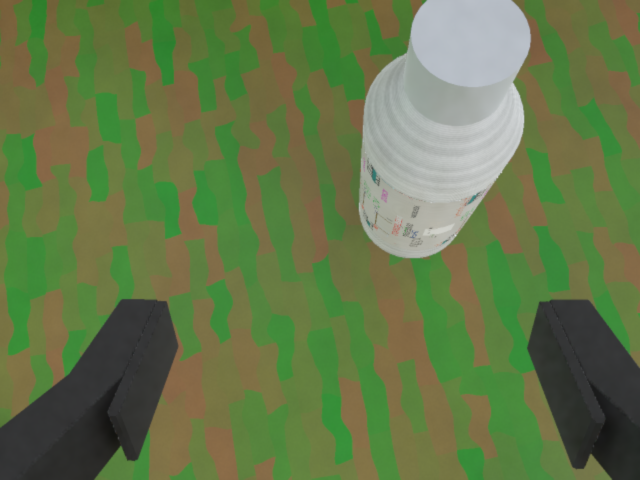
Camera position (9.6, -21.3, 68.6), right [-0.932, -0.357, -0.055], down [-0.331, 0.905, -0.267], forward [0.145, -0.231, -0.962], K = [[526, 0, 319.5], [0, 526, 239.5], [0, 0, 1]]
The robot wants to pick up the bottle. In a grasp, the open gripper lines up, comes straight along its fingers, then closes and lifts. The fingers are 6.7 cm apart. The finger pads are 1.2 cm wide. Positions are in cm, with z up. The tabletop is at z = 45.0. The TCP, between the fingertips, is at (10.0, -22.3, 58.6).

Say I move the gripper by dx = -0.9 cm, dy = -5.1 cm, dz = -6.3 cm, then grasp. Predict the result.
It slips out as the fingers close.

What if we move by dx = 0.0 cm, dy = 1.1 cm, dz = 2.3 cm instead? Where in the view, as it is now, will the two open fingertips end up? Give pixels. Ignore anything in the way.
(89, 379) and (565, 384)

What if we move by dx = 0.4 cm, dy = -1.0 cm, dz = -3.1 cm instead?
(215, 293) and (484, 293)
